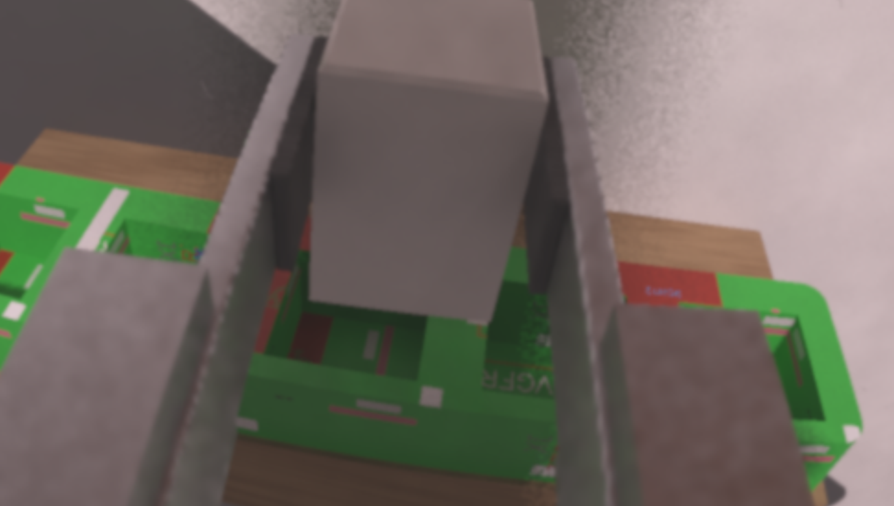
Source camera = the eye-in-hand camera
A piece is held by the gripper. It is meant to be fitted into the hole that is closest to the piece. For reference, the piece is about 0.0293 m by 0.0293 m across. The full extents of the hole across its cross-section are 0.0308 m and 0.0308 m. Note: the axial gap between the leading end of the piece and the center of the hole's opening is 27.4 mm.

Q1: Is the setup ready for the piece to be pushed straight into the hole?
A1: Not yet. Twist the piece 4° clockwise, as seen from its rear end. Move the piece 9.1 mm left and 9.6 mm away from the camera. Then push it straight in.
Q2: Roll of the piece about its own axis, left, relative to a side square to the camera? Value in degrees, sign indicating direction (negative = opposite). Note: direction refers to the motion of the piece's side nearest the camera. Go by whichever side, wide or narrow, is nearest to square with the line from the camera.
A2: -2
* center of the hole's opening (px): (353, 310)
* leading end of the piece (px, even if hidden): (405, 252)
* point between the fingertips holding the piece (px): (428, 89)
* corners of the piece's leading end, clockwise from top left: (338, 192), (483, 210), (483, 320), (315, 300)
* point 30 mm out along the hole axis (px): (357, 201)
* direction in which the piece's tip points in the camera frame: [-0.11, 0.79, 0.60]
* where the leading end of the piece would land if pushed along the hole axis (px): (396, 349)
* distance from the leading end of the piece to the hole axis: 13.3 mm
